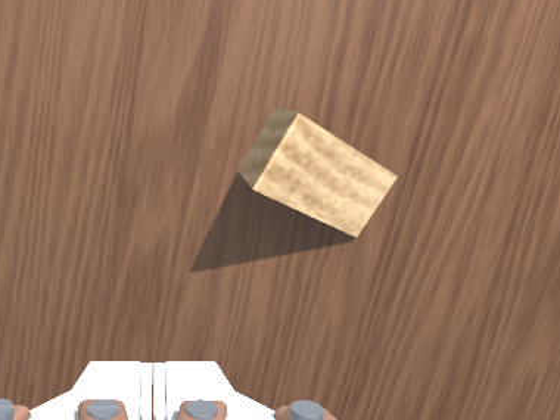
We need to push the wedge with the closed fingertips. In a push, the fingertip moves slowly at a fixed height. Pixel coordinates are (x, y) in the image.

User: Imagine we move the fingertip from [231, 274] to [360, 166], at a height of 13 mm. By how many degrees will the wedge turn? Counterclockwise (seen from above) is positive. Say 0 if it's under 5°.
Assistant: 29
